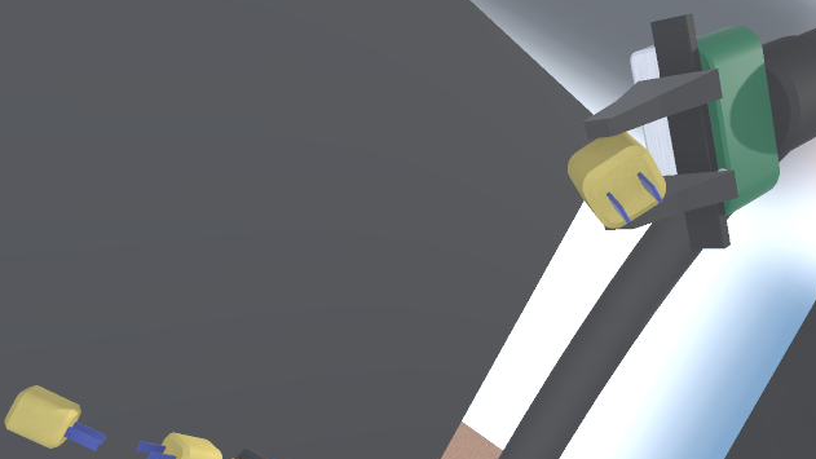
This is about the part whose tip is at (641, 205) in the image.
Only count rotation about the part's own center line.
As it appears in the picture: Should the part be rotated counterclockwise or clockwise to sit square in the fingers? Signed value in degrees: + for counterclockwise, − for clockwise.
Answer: -19
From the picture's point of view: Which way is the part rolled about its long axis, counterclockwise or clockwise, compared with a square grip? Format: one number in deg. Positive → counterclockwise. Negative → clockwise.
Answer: 19
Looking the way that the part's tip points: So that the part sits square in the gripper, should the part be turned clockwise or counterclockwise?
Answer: counterclockwise
